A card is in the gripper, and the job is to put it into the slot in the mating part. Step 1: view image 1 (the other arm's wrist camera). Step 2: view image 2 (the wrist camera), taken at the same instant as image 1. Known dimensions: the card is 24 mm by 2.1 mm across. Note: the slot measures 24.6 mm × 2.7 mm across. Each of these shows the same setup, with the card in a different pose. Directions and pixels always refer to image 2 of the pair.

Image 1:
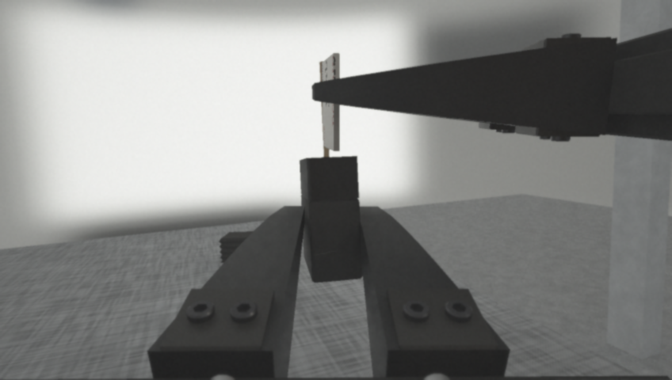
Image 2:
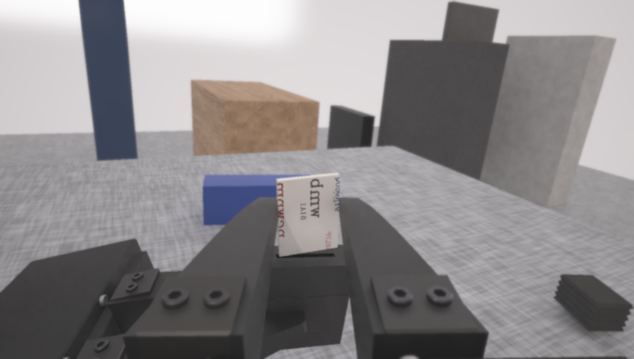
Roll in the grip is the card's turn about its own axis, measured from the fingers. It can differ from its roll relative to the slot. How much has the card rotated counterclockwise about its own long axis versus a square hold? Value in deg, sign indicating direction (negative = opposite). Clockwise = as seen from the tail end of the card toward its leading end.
15.9
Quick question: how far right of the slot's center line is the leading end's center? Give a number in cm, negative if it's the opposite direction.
0.1
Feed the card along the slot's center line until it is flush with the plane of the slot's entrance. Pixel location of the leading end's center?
(307, 258)
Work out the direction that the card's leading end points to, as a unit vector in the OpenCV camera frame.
[-0.01, 0.93, 0.36]

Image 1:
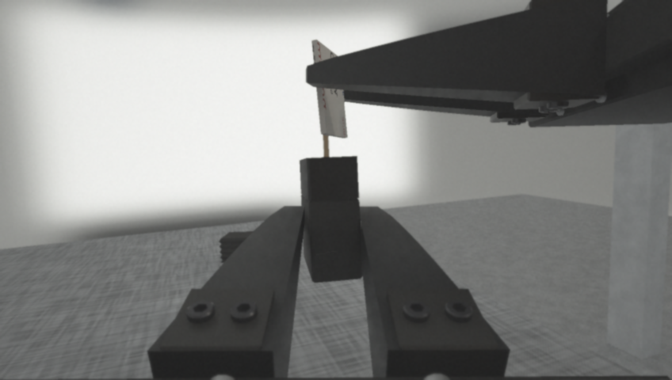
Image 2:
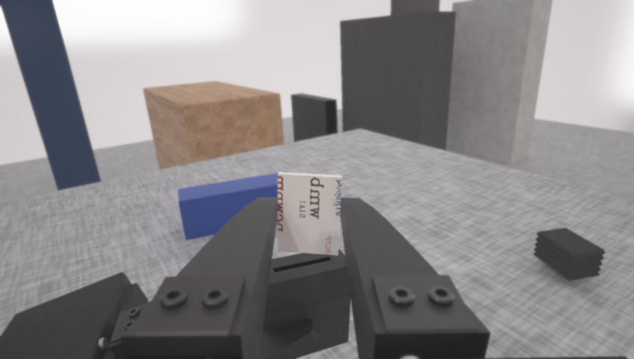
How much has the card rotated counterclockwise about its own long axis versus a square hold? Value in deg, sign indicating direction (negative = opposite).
-6.7
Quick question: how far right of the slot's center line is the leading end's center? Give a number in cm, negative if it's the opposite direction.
0.2
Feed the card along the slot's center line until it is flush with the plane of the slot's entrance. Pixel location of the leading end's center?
(307, 269)
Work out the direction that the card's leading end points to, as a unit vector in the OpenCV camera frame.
[-0.03, 0.96, 0.27]

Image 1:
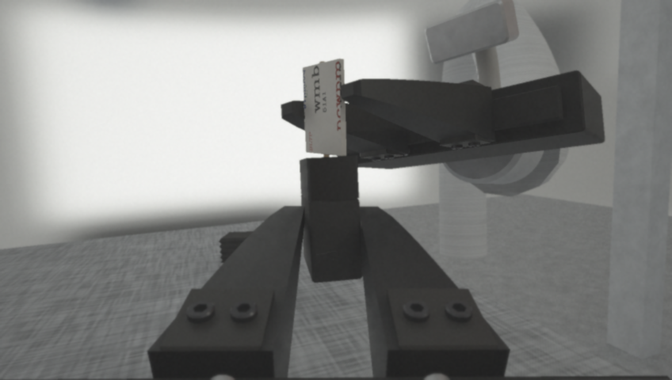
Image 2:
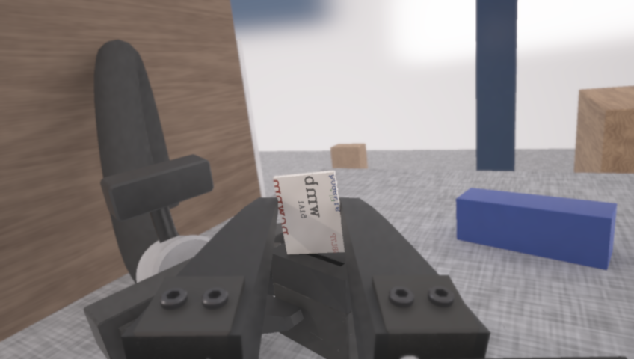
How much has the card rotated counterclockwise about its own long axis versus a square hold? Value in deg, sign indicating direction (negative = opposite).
-15.4
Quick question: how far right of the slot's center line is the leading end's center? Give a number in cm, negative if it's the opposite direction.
0.0
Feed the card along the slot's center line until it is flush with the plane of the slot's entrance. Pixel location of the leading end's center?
(317, 255)
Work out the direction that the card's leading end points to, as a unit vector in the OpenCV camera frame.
[0.15, 0.96, 0.23]

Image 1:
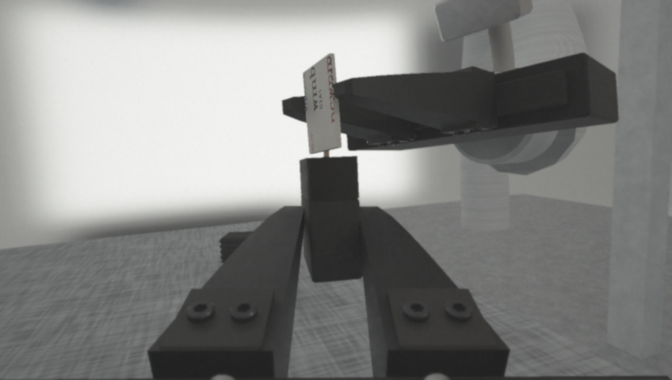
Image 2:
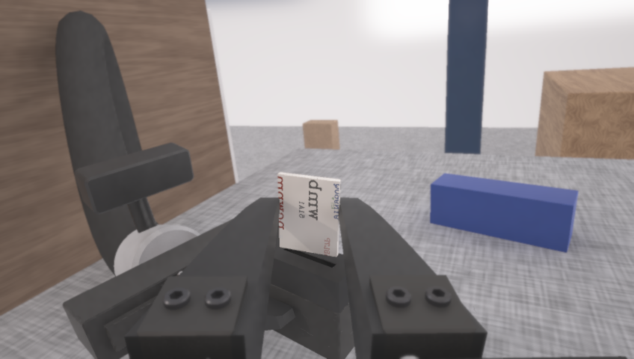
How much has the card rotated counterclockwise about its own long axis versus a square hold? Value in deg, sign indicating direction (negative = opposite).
-18.2
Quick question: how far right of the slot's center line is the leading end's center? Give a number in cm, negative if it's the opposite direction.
0.0
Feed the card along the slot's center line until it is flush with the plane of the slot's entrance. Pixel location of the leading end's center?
(308, 256)
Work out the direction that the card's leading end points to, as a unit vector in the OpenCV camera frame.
[-0.01, 0.93, 0.36]
